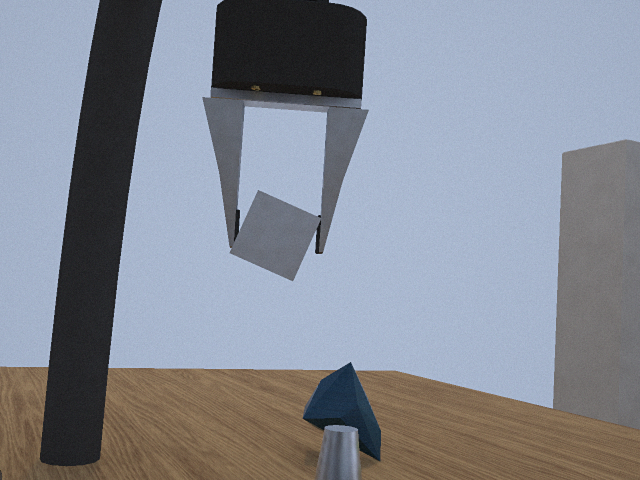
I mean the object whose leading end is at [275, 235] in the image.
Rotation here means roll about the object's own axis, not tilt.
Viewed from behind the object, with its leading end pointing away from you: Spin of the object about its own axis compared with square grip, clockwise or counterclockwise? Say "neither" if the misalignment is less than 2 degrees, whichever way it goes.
counterclockwise
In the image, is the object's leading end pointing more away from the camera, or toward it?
toward
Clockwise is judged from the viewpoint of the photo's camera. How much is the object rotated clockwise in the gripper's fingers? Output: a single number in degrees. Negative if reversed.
20
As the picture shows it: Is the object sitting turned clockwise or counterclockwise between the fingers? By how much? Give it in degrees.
clockwise, 20 degrees
